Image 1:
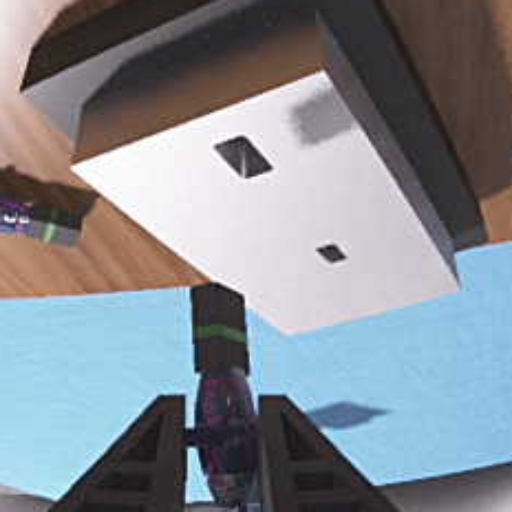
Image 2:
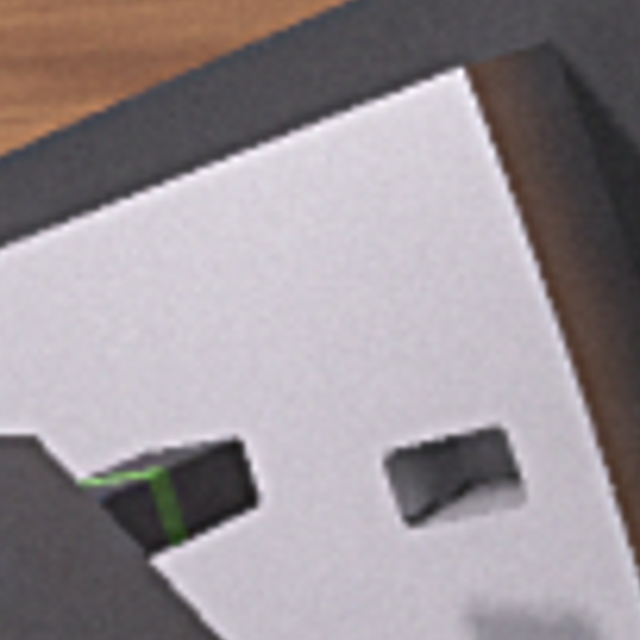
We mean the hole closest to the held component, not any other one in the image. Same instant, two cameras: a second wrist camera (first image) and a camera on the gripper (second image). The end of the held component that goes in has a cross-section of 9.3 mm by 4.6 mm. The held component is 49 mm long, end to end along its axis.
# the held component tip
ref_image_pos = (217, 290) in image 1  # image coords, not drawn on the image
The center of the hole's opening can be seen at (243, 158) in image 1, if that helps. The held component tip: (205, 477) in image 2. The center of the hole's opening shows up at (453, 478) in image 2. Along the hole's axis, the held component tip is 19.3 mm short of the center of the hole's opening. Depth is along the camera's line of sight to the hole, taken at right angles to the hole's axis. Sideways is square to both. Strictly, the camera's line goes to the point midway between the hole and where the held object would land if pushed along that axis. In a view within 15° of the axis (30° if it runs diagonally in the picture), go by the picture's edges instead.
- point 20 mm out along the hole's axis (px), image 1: (245, 270)
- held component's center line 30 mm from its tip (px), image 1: (231, 489)
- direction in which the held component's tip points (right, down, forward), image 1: [-0.06, -0.83, 0.56]
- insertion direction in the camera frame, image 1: [0.02, -0.73, 0.68]
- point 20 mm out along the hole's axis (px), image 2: (298, 580)
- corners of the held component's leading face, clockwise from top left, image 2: (150, 451), (241, 435), (263, 503), (171, 515)
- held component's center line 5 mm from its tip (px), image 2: (147, 503)
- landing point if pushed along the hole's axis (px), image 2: (362, 391)
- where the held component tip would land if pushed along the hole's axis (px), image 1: (218, 186)

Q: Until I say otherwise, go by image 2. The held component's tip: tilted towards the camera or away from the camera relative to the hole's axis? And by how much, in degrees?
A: towards, 9°

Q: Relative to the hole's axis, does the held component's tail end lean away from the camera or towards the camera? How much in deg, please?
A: away, 9°

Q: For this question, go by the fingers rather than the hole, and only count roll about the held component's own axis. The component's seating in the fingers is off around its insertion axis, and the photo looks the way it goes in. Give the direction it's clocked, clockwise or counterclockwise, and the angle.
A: counterclockwise, 28°

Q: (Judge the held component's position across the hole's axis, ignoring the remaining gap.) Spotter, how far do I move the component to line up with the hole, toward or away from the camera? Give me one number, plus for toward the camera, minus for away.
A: +2.9 mm

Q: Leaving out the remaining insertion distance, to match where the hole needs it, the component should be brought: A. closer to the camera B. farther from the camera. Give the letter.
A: A

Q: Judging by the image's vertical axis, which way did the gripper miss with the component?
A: Up

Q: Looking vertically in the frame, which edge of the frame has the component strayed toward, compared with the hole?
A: The top edge
